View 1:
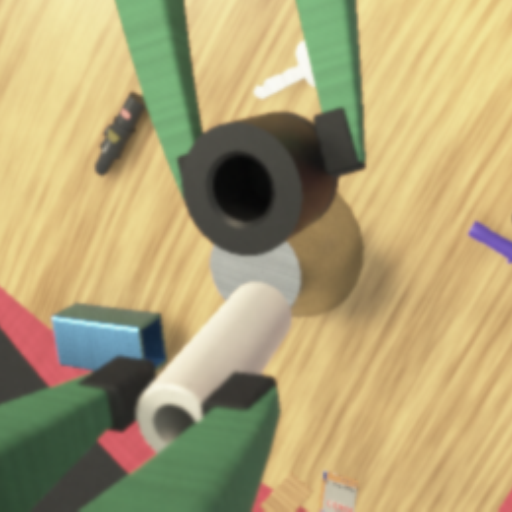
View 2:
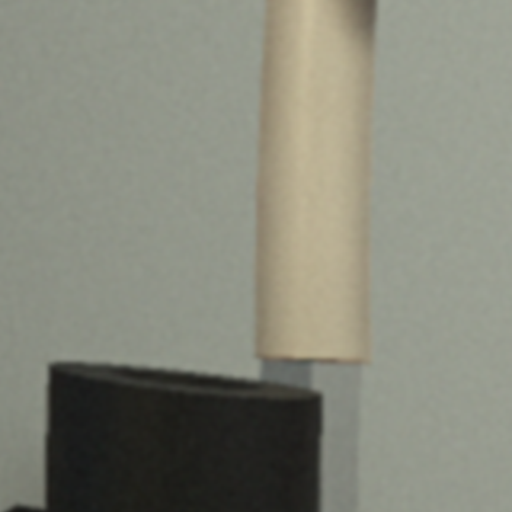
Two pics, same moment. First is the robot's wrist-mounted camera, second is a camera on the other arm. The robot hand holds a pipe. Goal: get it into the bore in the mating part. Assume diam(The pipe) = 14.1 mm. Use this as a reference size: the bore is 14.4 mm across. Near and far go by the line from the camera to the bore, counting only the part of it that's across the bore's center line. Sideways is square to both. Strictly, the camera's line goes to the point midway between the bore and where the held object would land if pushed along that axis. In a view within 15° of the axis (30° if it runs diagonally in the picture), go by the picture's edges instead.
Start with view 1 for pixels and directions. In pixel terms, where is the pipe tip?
(260, 313)
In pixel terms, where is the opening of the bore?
(240, 189)
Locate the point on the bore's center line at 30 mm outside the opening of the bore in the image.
(180, 216)
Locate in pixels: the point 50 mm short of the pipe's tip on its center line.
(188, 409)
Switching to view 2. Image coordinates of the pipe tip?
(313, 360)
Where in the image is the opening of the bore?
(185, 380)
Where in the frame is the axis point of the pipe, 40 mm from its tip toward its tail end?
(320, 25)
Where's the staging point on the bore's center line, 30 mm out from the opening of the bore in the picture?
(208, 85)
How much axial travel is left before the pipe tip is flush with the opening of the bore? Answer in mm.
2 mm
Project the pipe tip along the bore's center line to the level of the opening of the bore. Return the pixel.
(312, 379)
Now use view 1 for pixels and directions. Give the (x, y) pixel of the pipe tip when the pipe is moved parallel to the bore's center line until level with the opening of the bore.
(264, 310)
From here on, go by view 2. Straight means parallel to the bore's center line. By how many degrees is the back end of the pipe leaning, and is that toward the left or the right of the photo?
3°, toward the left.
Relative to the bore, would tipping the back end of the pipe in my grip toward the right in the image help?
Yes
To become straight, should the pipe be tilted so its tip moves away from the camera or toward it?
It should be tilted so its tip moves away from the camera.
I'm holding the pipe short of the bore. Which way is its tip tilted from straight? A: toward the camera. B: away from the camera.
A
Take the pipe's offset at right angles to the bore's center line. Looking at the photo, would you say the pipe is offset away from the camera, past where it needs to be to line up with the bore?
Yes
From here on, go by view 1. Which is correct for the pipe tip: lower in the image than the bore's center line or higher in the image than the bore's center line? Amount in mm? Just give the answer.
lower, 24 mm
